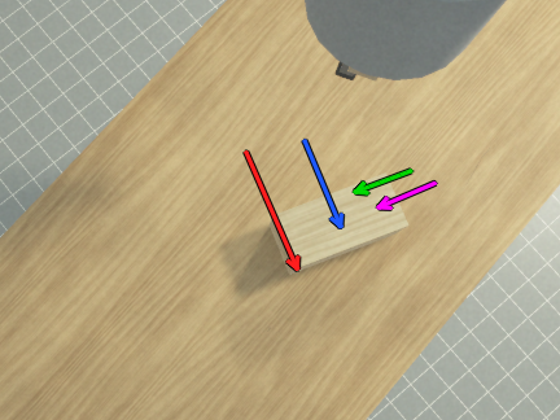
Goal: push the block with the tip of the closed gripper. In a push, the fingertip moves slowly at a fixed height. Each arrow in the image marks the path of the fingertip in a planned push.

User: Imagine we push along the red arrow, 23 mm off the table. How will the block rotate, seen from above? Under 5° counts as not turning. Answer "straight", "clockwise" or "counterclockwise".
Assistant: counterclockwise
